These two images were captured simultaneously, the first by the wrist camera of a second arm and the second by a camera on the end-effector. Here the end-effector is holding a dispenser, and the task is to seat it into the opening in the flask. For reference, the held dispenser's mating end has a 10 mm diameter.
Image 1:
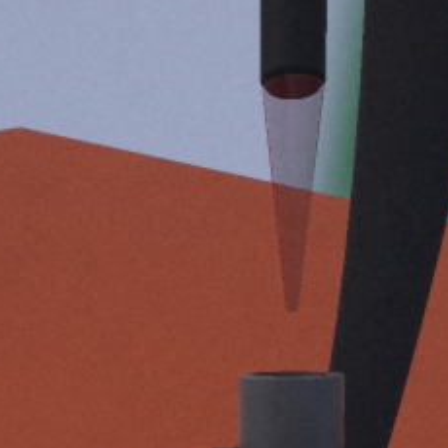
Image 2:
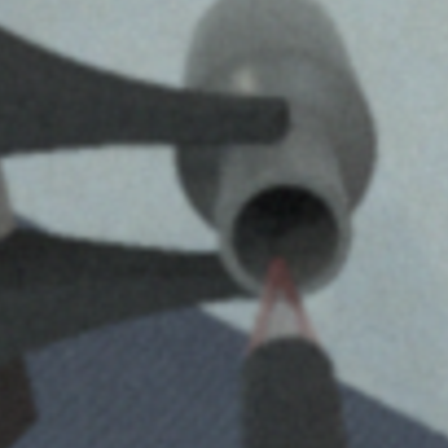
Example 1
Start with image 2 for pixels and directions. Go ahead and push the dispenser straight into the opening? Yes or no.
Yes. It's lined up and straight, so guide it straight in.
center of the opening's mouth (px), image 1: (291, 373)
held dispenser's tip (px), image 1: (291, 311)
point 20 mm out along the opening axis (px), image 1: (291, 256)
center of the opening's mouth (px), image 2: (285, 237)
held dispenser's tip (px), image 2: (277, 265)
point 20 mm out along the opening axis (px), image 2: (291, 289)
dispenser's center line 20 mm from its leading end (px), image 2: (282, 323)
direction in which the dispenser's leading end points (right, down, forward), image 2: [-0.02, -0.52, 0.86]
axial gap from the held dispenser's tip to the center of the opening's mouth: 10.8 mm
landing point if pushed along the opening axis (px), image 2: (274, 238)
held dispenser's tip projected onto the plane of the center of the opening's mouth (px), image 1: (291, 374)
